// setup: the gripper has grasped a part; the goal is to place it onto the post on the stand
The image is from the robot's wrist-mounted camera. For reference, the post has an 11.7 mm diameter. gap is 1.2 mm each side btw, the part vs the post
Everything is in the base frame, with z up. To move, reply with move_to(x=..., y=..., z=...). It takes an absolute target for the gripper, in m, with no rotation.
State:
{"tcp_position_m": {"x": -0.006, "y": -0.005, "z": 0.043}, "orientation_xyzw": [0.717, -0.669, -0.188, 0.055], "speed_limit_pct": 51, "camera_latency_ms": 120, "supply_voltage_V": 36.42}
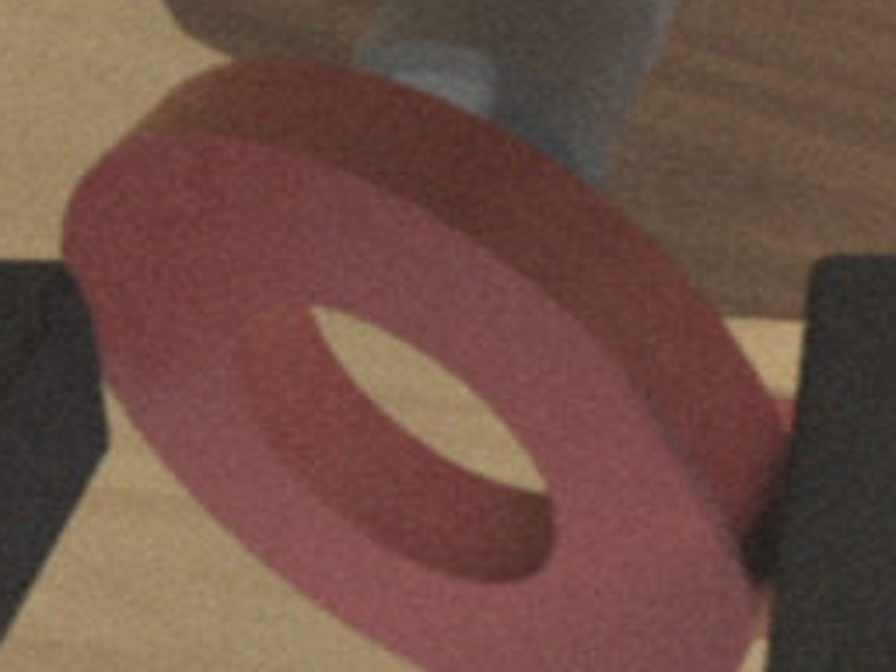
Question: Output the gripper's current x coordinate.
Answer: -0.006 m
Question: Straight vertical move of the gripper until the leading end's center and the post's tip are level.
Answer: move_to(x=-0.006, y=-0.005, z=0.034)
